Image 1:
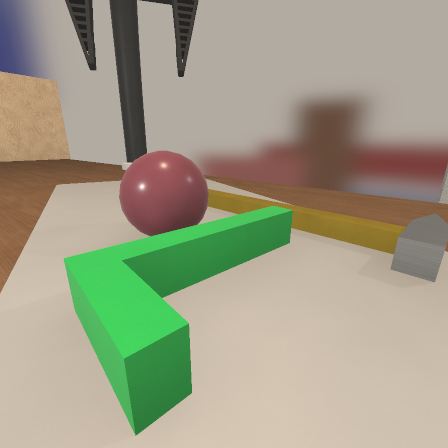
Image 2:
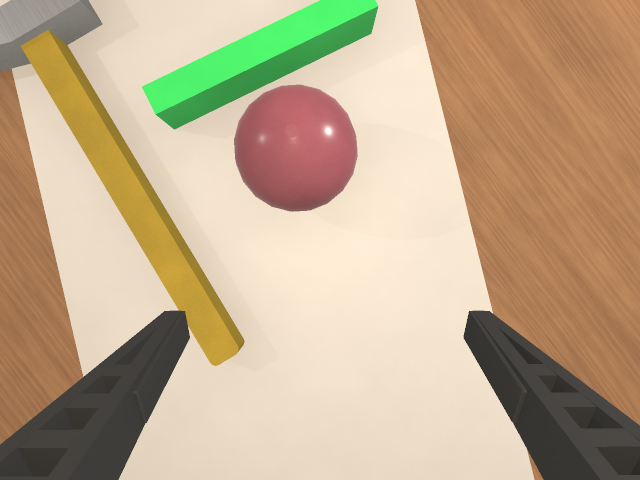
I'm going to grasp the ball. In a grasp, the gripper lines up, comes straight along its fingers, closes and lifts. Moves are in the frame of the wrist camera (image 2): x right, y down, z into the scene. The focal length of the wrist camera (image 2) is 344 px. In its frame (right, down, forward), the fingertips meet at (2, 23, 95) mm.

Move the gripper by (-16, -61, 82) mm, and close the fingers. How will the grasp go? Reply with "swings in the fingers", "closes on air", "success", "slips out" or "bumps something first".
slips out

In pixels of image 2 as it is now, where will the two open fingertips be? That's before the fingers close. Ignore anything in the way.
(217, 166) and (367, 166)
